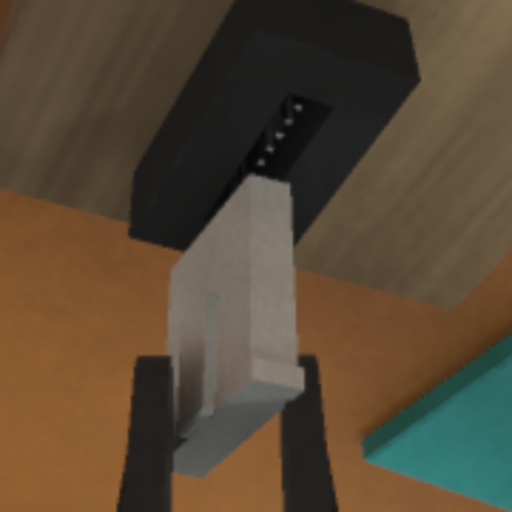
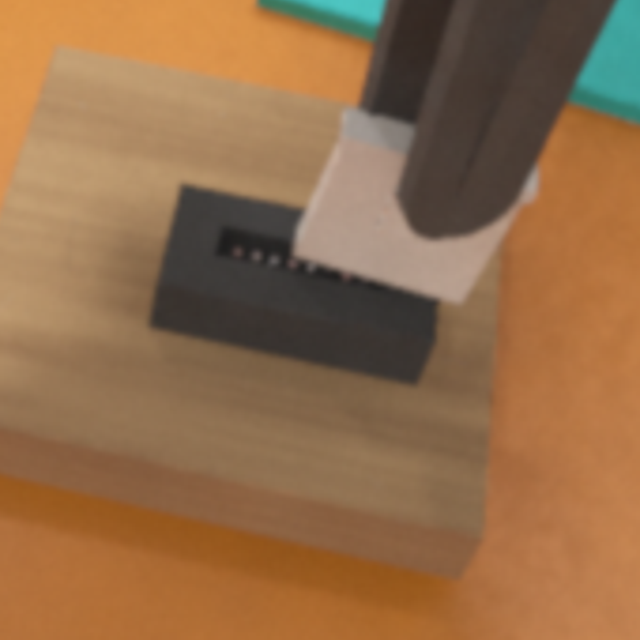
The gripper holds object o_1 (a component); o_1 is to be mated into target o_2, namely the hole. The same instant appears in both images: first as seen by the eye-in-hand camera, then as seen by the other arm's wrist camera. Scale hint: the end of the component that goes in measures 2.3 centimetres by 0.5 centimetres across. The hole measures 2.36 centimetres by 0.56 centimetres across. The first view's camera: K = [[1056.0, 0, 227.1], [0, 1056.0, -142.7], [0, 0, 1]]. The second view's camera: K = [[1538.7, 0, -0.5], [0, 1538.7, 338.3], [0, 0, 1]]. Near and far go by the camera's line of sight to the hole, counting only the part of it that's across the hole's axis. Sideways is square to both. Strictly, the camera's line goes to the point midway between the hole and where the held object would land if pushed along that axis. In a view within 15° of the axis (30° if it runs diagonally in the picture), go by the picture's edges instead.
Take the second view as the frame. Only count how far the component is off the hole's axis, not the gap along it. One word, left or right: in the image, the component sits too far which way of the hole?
right

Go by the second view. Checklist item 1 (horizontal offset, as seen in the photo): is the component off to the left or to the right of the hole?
Right

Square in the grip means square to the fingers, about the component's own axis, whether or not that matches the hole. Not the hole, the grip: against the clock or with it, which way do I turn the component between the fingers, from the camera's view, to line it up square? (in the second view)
against

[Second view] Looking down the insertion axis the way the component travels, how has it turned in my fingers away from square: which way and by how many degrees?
Clockwise, 24.2 degrees

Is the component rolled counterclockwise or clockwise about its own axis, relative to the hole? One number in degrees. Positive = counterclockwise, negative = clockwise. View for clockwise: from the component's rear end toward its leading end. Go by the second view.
-0.4

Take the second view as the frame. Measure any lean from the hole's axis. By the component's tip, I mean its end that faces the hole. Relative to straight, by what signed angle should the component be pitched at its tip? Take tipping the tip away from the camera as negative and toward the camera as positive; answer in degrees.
-2.6°

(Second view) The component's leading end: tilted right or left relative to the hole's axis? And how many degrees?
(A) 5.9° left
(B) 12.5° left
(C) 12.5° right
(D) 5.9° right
A

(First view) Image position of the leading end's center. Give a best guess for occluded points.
(227, 227)

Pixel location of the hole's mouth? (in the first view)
(265, 166)

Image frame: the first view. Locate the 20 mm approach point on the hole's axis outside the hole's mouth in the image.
(272, 330)

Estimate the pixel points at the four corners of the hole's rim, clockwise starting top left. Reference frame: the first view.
(288, 92), (334, 106), (245, 232), (202, 220)

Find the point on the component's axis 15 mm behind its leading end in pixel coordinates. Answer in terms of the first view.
(226, 357)

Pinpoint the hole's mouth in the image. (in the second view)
(303, 258)

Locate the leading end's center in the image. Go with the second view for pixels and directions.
(377, 267)

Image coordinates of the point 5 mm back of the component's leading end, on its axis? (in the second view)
(391, 243)

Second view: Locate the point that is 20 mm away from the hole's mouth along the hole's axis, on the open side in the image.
(335, 154)

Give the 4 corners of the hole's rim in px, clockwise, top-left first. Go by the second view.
(221, 225), (392, 261), (388, 291), (215, 254)

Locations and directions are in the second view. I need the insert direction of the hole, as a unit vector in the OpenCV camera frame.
[-0.04, 0.61, 0.79]

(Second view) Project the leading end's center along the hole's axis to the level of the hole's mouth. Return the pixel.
(374, 275)

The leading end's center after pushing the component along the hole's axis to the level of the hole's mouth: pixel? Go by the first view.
(227, 215)
